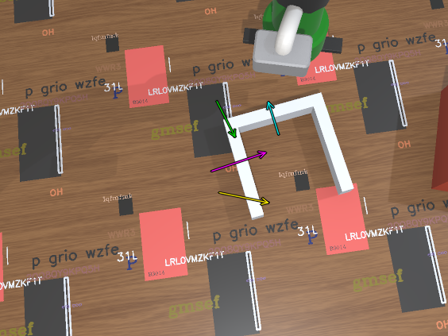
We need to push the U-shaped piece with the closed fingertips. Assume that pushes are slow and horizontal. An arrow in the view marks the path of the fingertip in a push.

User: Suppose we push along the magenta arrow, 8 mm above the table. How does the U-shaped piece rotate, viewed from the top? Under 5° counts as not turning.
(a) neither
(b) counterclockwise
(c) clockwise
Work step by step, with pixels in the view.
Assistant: The push goes from [211, 171] to [265, 152].
In the view, it goes mostly right.
The center of mass is at [283, 144].
The push's line passes through the center of mass.
Pushing right, through the center of mass, slides it with almost no turn.
Answer: a
